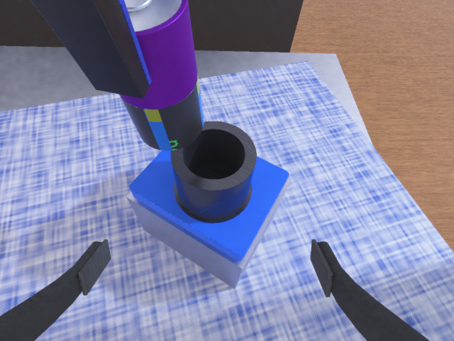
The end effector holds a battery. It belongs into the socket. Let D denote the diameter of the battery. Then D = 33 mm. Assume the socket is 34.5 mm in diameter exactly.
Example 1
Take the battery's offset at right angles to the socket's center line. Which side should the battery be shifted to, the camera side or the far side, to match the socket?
The camera side, 7 mm.
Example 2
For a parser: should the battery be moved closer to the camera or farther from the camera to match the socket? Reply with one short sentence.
It should be moved closer to the camera.
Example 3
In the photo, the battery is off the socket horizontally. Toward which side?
The left side
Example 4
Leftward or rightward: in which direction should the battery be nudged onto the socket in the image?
Rightward
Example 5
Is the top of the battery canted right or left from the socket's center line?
left
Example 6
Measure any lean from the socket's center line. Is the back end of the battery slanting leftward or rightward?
It slants leftward.
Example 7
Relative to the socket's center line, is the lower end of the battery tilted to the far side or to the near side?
far side
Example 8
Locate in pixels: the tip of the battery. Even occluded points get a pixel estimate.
[171, 123]
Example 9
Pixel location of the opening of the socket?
[213, 152]
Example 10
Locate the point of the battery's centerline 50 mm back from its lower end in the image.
[143, 33]
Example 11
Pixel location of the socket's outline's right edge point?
[244, 150]
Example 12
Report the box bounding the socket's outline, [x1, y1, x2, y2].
[182, 129, 245, 179]
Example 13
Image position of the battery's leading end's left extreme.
[138, 126]
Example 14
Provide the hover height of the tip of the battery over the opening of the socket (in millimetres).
18 mm
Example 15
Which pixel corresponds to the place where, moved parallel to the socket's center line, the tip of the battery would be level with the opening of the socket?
[174, 145]
